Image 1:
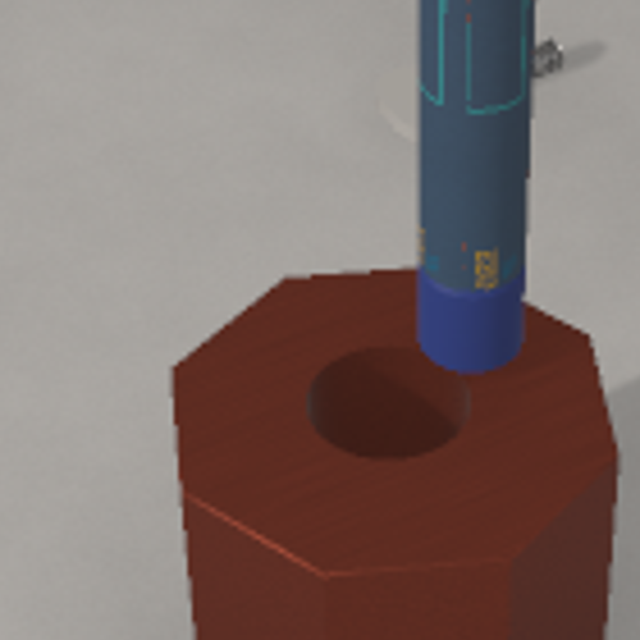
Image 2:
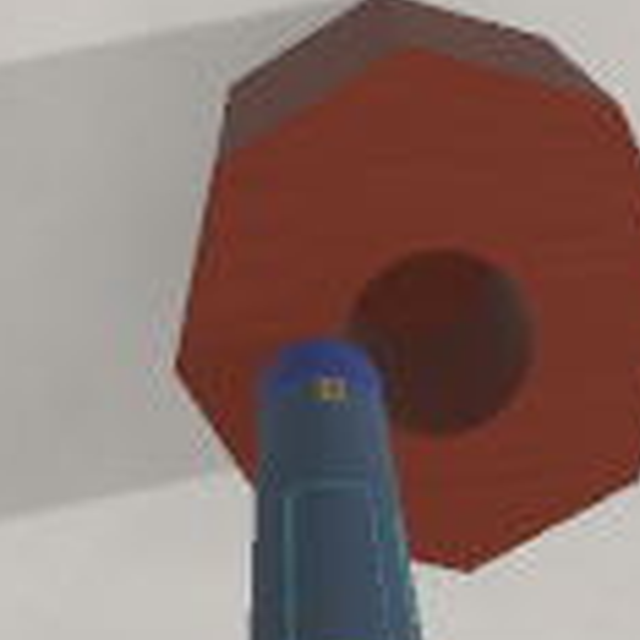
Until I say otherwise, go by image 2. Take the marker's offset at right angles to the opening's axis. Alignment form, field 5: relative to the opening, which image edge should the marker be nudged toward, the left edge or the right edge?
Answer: Right edge

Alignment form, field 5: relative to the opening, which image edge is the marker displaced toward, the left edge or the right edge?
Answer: Left edge

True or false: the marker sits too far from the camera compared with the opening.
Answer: True

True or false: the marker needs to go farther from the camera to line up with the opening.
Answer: False

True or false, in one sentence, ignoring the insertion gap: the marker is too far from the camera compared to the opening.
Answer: True, it is too far from the camera.
